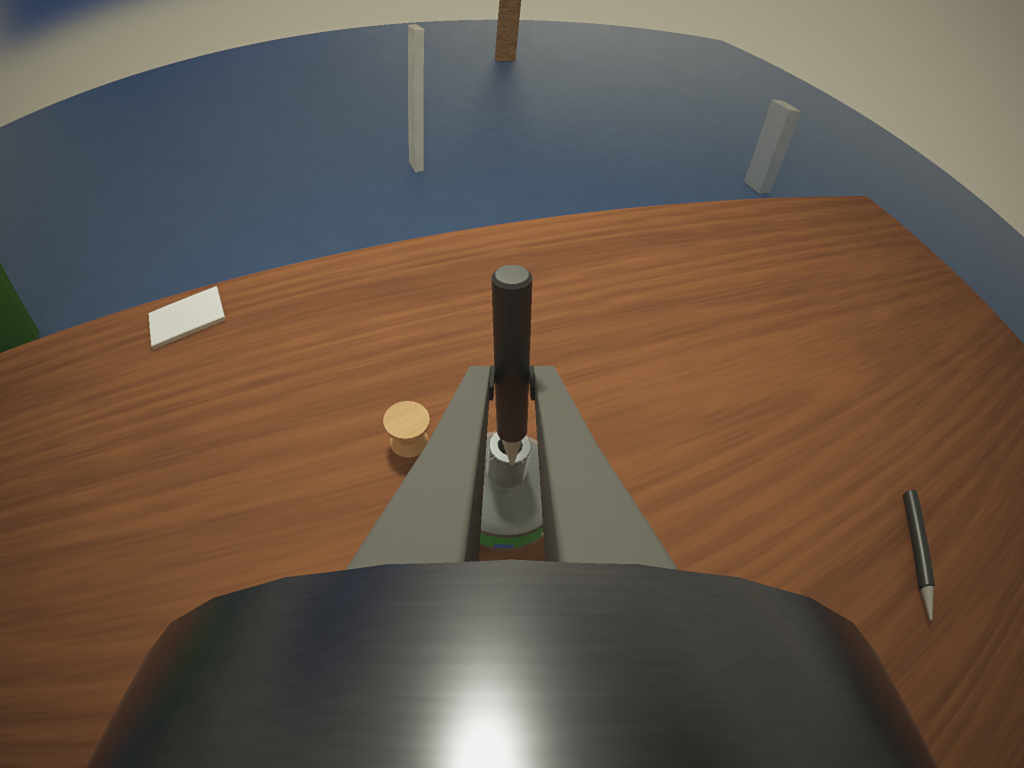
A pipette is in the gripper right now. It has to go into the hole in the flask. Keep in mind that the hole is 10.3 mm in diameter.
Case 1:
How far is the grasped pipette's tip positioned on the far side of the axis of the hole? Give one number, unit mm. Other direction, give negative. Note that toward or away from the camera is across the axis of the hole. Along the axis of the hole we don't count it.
-16
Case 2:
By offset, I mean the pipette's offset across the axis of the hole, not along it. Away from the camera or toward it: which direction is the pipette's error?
Toward the camera.
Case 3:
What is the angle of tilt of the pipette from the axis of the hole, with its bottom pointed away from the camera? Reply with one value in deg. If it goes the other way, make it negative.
-1
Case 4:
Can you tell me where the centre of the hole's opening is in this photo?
(510, 445)
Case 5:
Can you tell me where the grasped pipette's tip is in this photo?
(512, 463)
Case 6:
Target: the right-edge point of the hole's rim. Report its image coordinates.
(522, 446)
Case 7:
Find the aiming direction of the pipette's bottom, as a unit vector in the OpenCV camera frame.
[0.00, 0.68, 0.73]
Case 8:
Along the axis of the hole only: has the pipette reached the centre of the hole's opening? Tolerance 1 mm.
no
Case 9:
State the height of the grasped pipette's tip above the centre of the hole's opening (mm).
11 mm
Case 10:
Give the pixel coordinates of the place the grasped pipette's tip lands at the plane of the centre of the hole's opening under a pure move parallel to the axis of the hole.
(509, 479)
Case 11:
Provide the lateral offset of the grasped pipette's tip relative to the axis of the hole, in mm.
16 mm
